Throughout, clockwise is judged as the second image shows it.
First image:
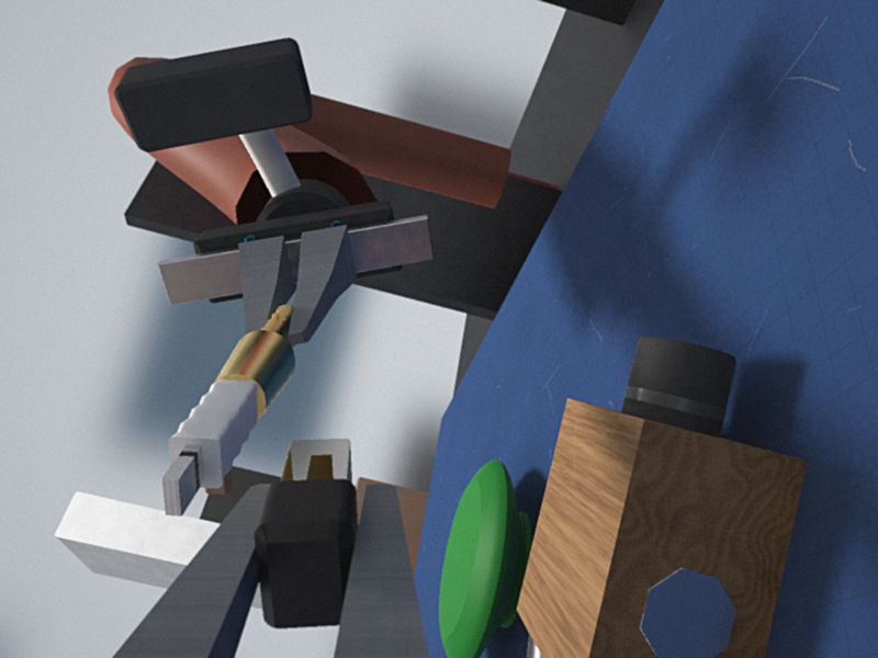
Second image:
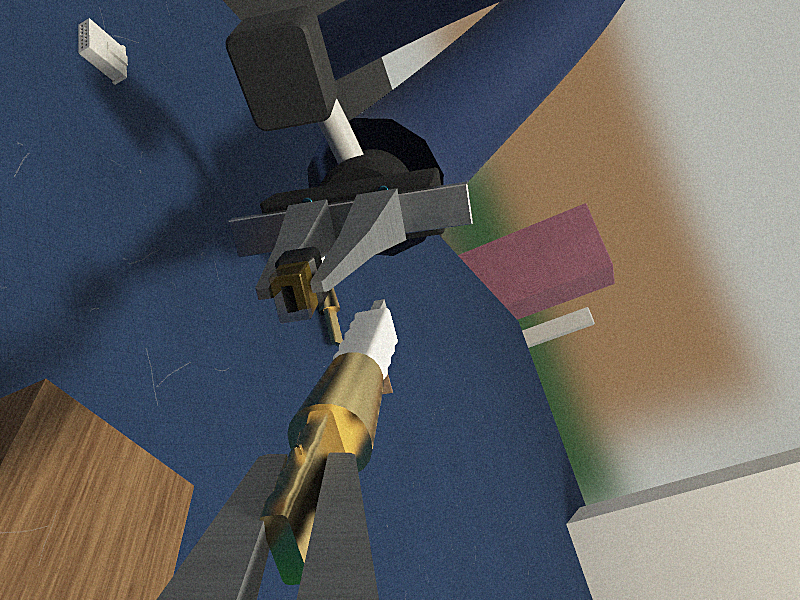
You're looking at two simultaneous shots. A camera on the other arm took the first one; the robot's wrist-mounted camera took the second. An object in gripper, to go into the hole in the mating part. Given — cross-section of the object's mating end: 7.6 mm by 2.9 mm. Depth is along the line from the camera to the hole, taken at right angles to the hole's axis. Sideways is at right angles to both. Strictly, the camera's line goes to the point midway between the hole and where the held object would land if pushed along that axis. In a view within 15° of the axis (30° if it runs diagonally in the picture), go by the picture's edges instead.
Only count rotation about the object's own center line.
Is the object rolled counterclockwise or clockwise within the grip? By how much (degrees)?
12° counterclockwise
